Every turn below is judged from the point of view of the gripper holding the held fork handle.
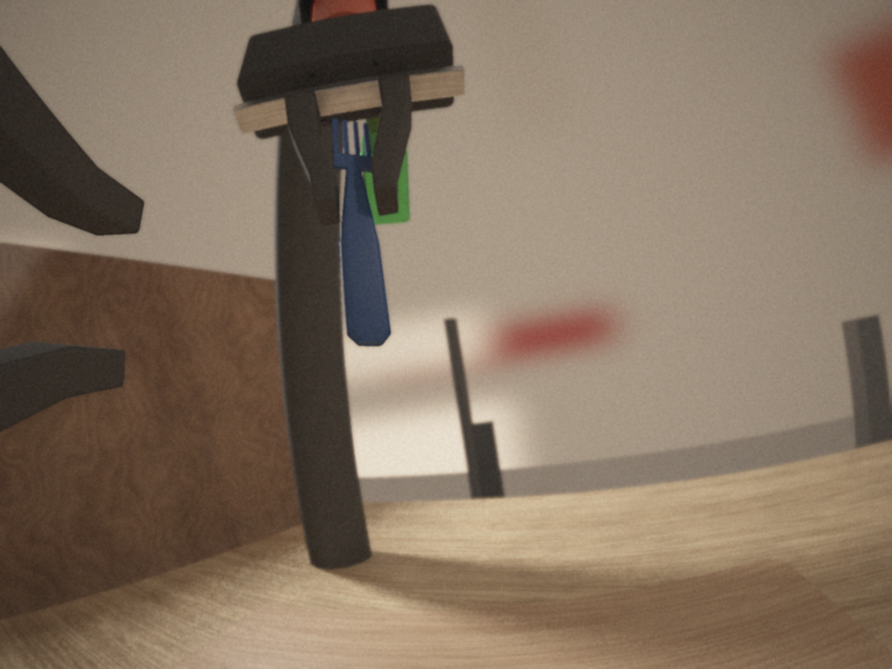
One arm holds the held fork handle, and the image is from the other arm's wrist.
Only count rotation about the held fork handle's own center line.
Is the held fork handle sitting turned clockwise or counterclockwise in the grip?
counterclockwise
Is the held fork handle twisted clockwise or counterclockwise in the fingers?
counterclockwise
